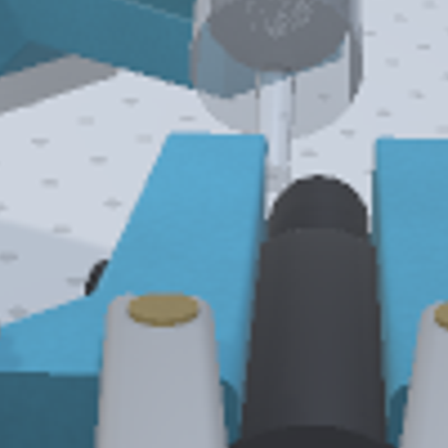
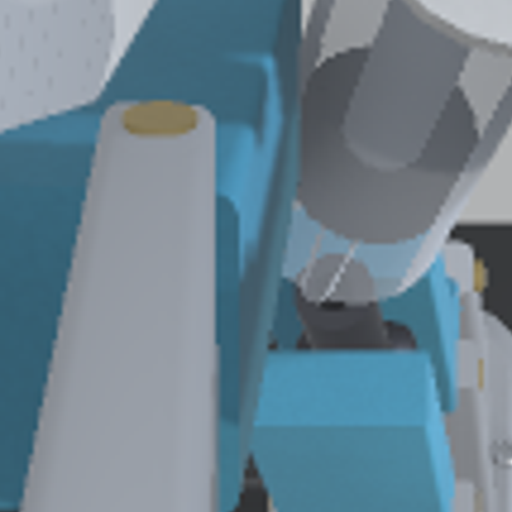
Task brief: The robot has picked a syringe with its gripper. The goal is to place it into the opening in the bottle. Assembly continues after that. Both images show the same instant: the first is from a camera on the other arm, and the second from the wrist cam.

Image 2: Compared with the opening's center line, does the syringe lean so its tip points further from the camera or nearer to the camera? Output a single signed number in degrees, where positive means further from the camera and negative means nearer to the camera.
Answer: 6

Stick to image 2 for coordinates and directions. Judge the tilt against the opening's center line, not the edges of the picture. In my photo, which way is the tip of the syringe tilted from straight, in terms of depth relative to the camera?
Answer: Away from the camera

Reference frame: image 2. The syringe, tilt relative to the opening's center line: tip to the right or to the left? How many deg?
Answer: 15° left

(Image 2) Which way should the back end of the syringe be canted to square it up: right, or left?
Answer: It should be canted left.

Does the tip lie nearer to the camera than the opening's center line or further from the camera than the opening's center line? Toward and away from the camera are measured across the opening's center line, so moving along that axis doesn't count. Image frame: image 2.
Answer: Nearer

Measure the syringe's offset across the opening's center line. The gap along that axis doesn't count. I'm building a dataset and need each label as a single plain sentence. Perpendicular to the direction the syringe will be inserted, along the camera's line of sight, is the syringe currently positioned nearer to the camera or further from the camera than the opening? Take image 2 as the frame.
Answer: It is positioned nearer to the camera.

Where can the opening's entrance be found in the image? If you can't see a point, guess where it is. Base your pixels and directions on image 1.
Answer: [318, 222]

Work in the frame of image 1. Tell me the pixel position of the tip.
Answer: [272, 178]

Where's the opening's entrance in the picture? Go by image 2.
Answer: [333, 291]

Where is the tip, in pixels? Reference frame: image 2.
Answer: [316, 287]

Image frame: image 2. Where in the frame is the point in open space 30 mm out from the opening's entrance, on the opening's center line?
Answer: [299, 183]

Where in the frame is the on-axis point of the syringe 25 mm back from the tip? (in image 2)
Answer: [354, 199]

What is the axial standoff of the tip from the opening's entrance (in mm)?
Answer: 13.4

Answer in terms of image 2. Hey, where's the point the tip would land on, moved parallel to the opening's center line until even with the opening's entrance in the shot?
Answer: [330, 331]

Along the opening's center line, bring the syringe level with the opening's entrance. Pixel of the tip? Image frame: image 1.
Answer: [267, 222]

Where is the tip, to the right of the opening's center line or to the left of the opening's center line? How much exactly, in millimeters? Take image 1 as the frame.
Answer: 4.8 mm left
